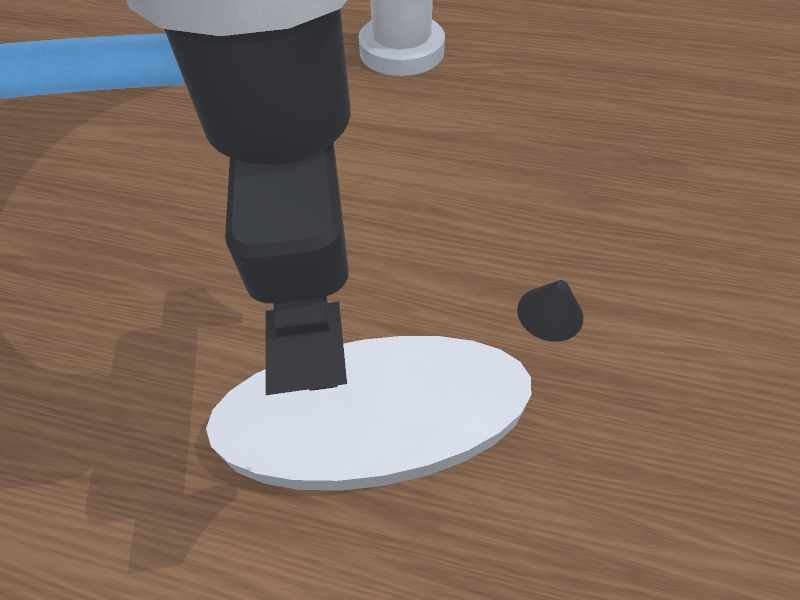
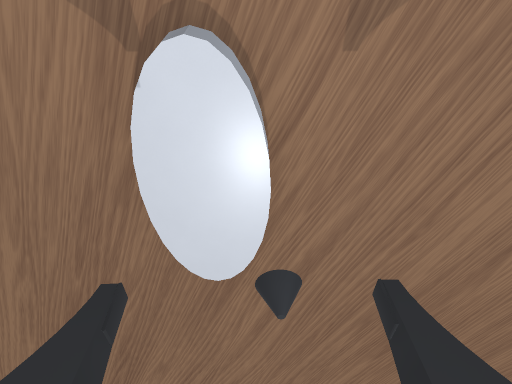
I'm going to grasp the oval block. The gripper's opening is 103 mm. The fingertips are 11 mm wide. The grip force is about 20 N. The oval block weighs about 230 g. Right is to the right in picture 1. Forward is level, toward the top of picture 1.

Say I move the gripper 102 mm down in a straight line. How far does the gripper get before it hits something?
About 88 mm
